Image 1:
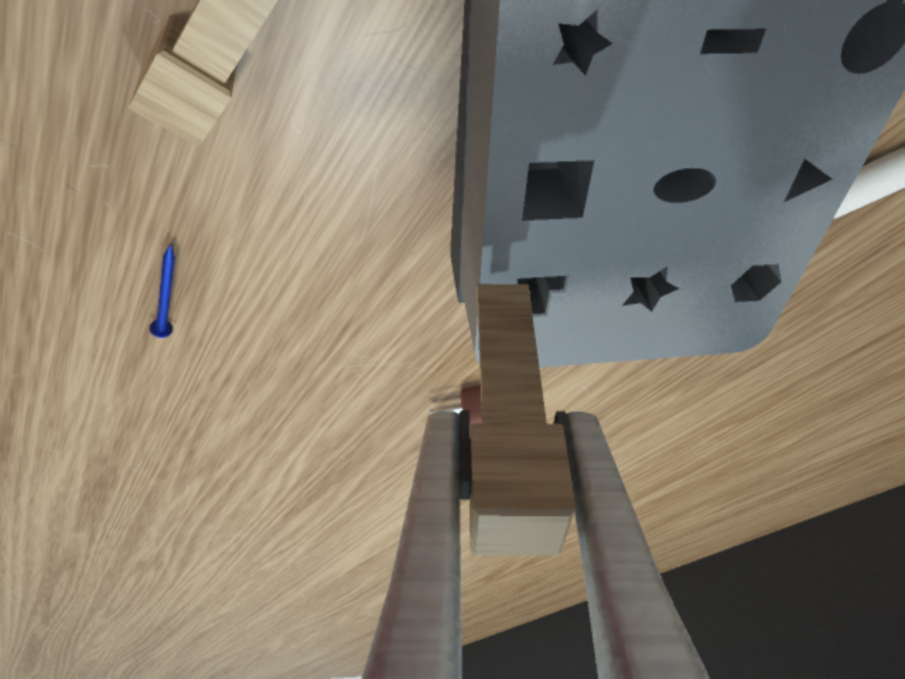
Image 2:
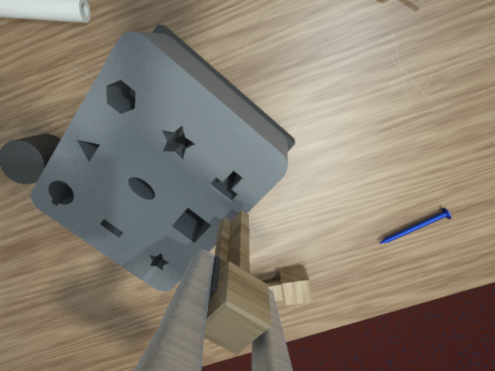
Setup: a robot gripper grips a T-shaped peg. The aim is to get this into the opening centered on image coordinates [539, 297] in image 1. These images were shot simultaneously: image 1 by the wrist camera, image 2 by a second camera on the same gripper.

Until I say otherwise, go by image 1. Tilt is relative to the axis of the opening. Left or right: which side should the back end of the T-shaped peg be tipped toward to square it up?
Right
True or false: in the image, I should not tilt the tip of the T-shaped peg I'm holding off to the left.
False
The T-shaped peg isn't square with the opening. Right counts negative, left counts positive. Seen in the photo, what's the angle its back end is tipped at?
7.3°
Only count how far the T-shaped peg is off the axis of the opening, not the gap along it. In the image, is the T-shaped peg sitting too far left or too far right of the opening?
Left
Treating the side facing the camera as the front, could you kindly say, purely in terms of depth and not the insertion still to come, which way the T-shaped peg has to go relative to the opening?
Toward the back
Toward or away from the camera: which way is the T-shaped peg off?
Toward the camera
